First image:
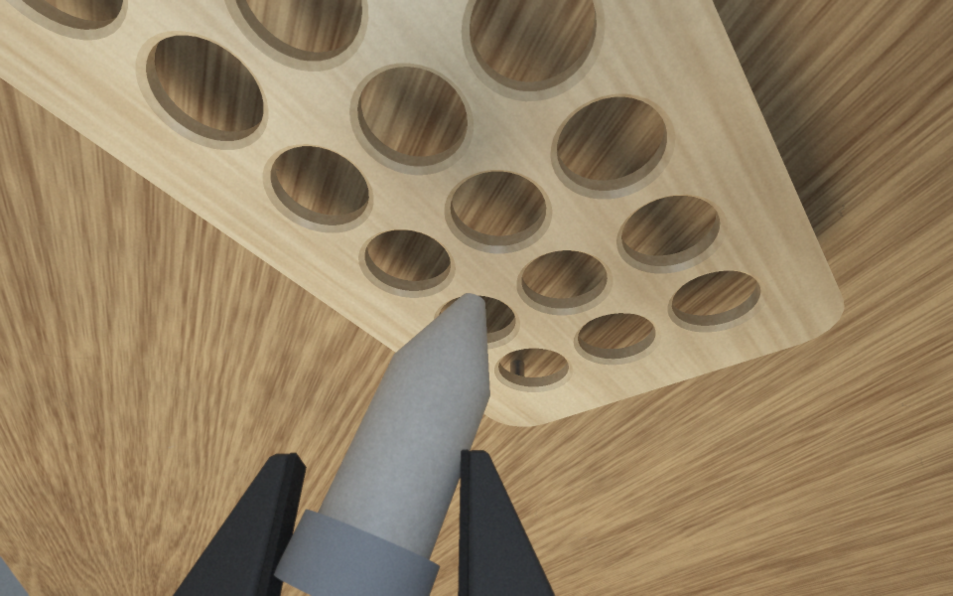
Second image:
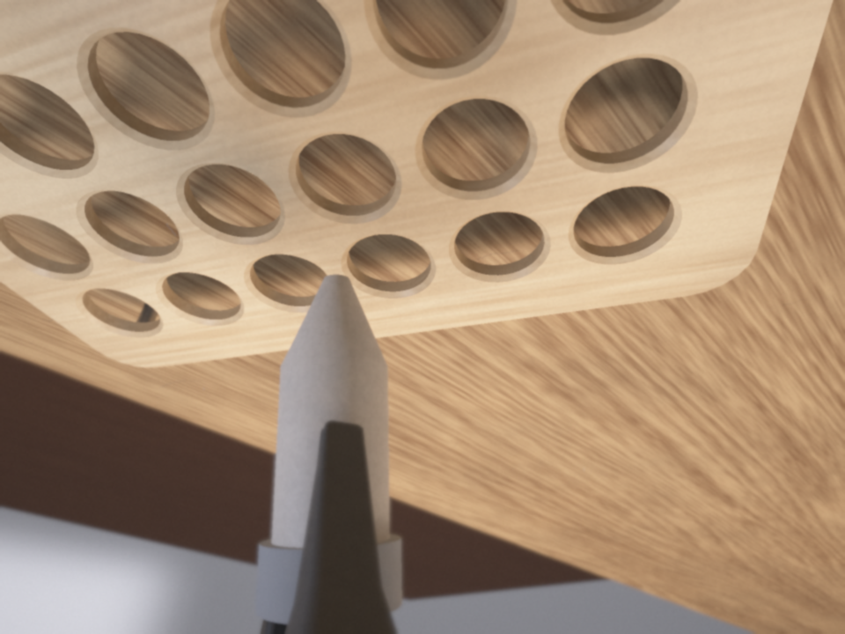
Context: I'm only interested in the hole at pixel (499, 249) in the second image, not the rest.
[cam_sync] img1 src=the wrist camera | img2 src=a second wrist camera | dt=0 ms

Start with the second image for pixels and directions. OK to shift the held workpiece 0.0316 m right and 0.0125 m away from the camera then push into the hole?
Not yet. Swing the held workpiece's back end 4° left and 20° toward the camera, pivoting on its tip. Then make that move, and slide it straight in.
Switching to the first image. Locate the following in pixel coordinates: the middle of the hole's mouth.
(476, 324)
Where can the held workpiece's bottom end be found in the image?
(473, 300)
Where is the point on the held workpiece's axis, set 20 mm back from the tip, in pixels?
(432, 398)
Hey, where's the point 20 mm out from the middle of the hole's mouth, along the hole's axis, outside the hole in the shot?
(472, 391)
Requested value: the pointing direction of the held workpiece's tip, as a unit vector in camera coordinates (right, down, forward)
[0.35, -0.82, 0.46]
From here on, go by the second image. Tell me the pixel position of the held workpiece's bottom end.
(336, 278)
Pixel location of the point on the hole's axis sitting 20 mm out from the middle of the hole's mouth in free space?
(504, 322)
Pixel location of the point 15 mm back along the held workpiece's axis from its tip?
(335, 362)
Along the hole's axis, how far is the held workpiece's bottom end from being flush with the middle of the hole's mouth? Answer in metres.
0.0214 m
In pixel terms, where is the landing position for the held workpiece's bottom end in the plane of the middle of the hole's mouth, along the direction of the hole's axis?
(351, 199)
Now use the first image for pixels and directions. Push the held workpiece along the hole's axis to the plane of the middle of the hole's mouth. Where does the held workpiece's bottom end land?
(479, 222)
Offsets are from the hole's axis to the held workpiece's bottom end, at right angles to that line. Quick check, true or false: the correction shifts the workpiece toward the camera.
False
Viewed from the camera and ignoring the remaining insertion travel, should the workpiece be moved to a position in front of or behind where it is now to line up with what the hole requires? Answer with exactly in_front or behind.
behind
